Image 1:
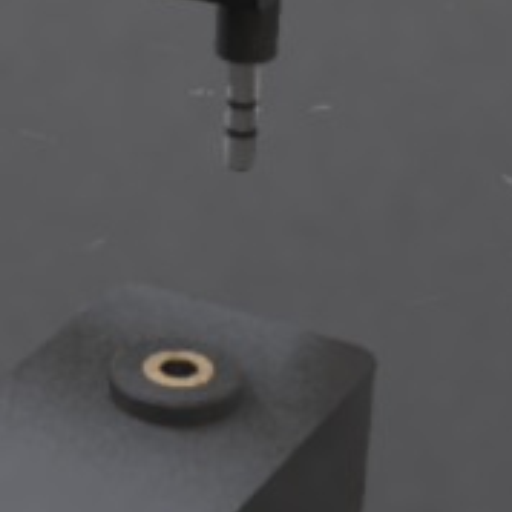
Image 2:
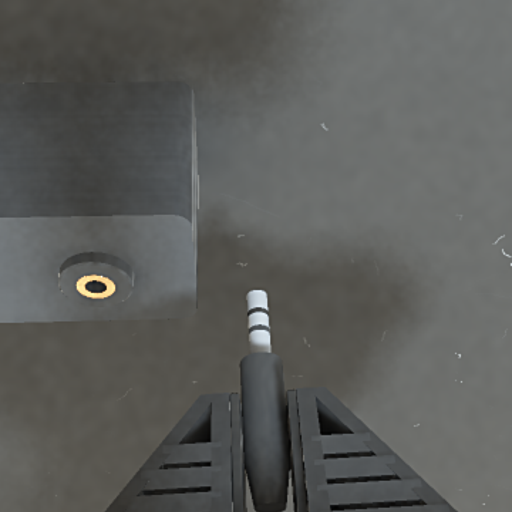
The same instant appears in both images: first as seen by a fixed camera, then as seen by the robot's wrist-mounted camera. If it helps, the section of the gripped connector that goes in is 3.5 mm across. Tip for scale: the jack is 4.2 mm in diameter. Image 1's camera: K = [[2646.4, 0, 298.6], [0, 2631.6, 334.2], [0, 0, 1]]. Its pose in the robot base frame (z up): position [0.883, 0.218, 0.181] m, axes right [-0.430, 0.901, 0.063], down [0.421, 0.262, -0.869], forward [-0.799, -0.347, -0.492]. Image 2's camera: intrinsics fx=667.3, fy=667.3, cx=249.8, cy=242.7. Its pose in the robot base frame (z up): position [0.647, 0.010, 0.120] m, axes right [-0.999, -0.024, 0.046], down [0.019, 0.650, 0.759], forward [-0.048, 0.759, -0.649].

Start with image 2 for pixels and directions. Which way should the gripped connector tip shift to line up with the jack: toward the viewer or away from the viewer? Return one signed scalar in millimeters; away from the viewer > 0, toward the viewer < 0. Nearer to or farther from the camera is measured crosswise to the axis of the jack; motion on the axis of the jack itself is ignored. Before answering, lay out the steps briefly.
Image 2: tip at (256, 293), jack at (95, 286)
Image 1: tip at (239, 166), jack at (178, 368)
Let g be the gap along the axis, d the offset away from image 2's camera, and s the offset to the right in image 2
s ≈ 29.3 mm
In image 2 it looks -1.9 mm out along the axis: 0.81 g + 0.59 d - 0.08 s = -1.9
In image 1 it looks 23.2 mm out along the axis: 0.86 g - 0.26 d + 0.43 s = 23.2
Solving: g = 8.9 mm, d = -11.4 mm
Answer: 11.4
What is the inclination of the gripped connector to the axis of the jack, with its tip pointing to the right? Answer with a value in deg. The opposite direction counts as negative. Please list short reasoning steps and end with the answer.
Tip at (256, 293)
30 mm back along its center line: (267, 458)
If it were straight, that would be at (267, 458)
The difference has a component of 0.1 px to the left
At about 6.76 px/mm, that's 0.1 / 6.76 = 0.0 mm
Its back end leans asin(0.0 / 30) = 0° that way
Answer: 0
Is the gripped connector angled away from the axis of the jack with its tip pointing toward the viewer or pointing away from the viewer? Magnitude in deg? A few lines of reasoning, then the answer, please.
If it were straight, the gripped connector would be seen about 54° from end-on
It's seen about 54° from end-on
Its back end leans 54 - 54 = 0°
Answer: 0 degrees
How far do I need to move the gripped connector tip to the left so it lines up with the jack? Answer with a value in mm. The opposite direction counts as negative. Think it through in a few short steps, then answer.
Tip at (256, 293), jack at (95, 286)
Gap along the axis ≈ 8.8 mm
Pushed straight in, it lands at (254, 254)
Its miss has a component of 157.1 px to the right
Scale that way ≈ 5.35 px/mm
Offset = 157.1 / 5.35 = 29.4 mm
Answer: 29.4
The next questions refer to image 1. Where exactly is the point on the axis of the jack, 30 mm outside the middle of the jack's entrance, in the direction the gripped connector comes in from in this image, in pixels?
(191, 106)
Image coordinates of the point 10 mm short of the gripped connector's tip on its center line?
(243, 85)
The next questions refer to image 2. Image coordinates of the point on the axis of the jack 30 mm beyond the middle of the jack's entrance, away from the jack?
(76, 434)
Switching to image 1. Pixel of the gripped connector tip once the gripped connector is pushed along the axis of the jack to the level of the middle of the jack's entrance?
(235, 235)
